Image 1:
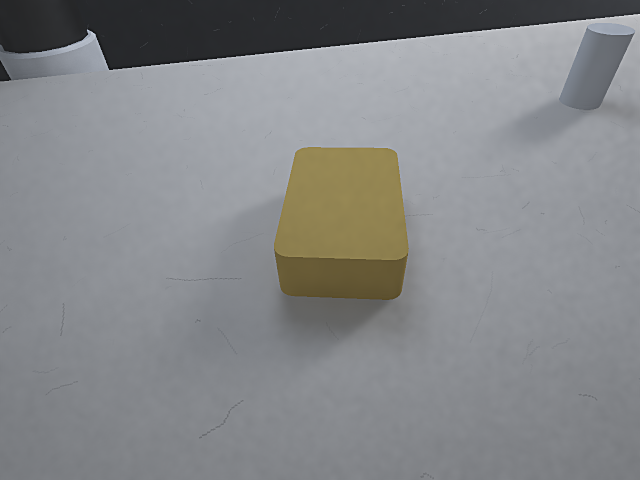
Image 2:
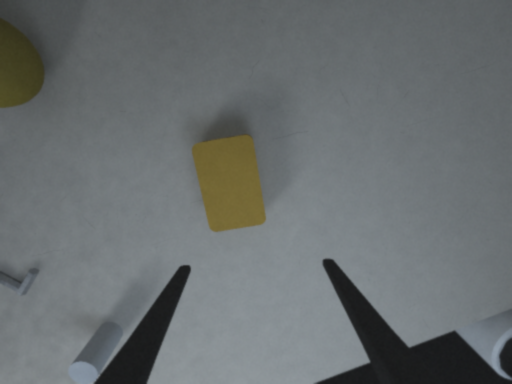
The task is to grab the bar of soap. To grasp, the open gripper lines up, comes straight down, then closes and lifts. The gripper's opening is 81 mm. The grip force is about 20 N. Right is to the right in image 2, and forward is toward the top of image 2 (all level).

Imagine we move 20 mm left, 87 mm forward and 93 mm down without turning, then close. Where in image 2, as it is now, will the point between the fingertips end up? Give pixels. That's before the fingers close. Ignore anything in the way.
(232, 121)

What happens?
The fingers miss it, and close on air.
